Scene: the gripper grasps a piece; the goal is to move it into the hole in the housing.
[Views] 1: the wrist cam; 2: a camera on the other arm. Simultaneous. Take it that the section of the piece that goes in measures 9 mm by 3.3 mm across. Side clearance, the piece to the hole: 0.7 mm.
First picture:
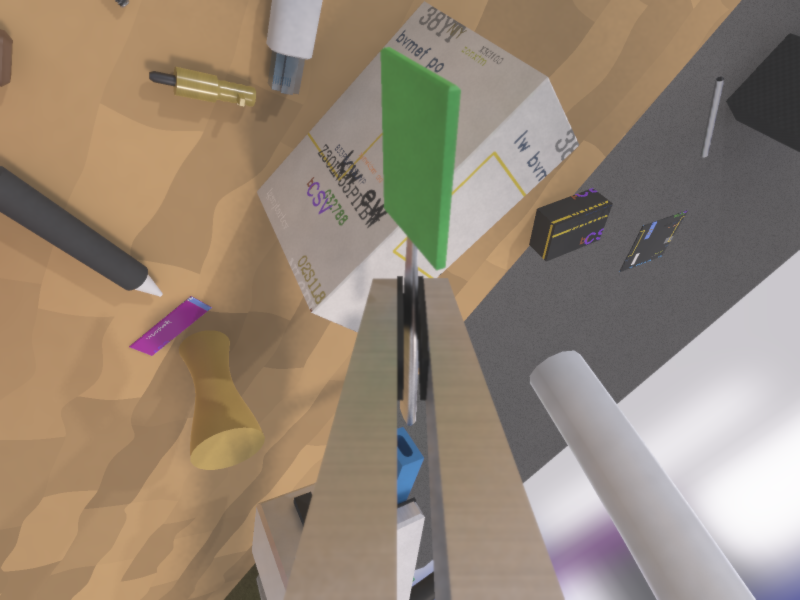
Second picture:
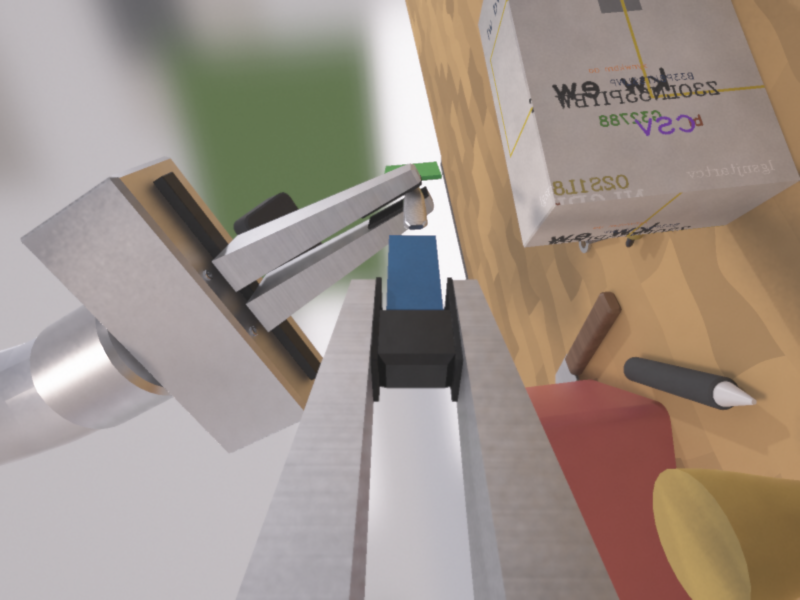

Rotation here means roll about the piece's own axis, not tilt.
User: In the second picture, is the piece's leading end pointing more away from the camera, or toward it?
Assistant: Toward
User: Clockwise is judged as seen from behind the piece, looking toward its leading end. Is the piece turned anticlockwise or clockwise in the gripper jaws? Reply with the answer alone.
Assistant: Anticlockwise
